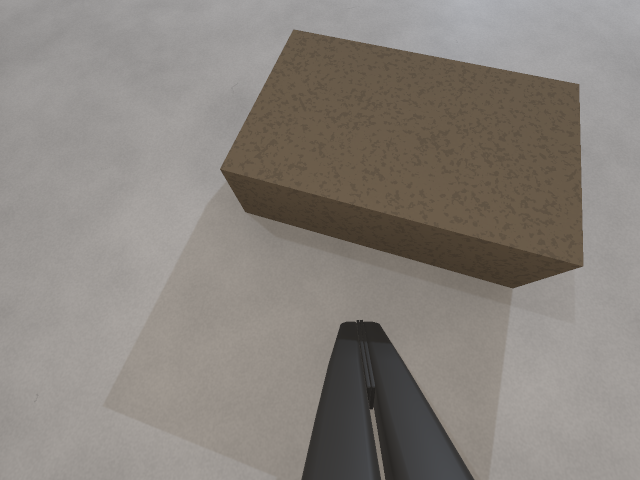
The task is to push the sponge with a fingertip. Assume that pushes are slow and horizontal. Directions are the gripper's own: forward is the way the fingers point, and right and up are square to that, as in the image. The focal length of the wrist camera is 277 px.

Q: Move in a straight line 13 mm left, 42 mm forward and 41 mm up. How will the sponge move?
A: It slides, and turns clockwise by about 25° (seen from above).
